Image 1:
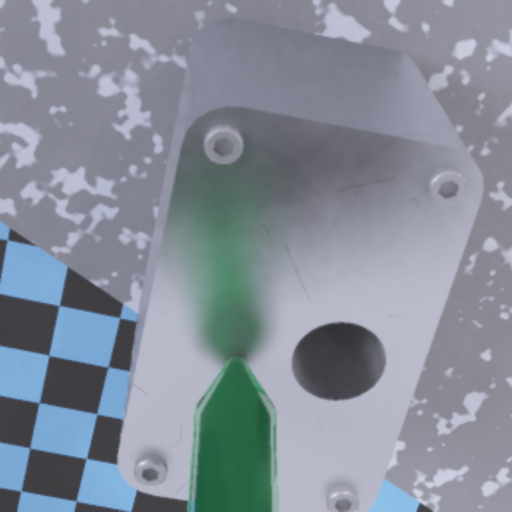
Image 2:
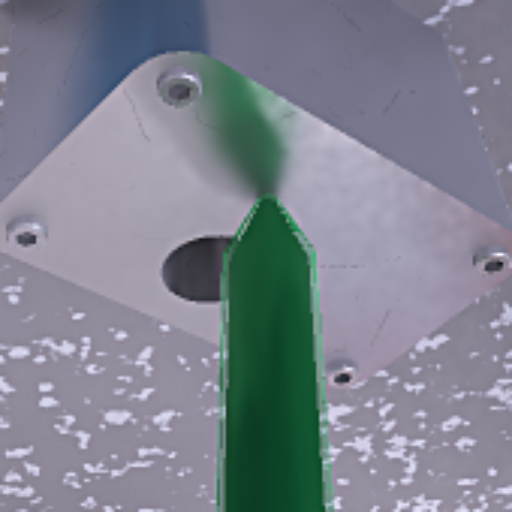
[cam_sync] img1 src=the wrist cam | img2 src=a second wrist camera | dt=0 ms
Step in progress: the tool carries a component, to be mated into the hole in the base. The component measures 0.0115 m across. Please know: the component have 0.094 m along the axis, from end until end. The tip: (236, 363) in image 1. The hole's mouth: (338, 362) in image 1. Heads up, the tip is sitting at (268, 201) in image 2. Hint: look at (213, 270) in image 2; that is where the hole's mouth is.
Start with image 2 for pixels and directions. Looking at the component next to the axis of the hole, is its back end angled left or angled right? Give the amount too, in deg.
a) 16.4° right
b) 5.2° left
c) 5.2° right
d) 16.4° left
b
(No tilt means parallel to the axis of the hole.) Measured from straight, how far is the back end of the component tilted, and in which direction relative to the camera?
5.7°, toward the camera
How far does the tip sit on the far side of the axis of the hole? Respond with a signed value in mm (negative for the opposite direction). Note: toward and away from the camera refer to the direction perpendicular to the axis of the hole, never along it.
-12.8
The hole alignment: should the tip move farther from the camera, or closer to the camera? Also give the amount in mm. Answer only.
farther, 12.8 mm
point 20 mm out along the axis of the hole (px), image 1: (356, 454)
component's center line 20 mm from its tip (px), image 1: (234, 471)
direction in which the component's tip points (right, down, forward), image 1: [0.03, -0.52, 0.85]
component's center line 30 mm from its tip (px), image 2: (272, 397)
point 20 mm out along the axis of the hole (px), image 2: (224, 402)
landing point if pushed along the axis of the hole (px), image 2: (267, 199)
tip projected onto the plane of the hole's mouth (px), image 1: (236, 362)
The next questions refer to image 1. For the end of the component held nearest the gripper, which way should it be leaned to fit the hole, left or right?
right
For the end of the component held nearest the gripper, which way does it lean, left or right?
left
